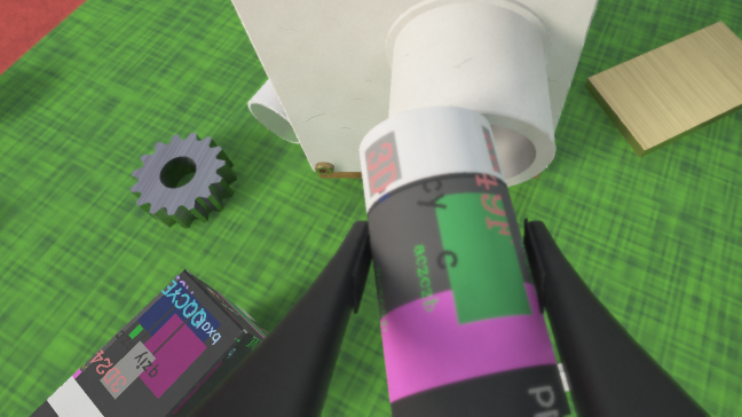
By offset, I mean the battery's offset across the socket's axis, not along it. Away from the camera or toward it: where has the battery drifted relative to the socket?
Toward it

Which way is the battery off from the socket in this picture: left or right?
left

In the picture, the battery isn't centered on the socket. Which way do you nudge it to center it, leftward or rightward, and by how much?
Rightward, 9.3 mm

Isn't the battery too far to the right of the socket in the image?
No

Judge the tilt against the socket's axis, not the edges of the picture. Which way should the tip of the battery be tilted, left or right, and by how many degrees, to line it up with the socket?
Right, 11 degrees
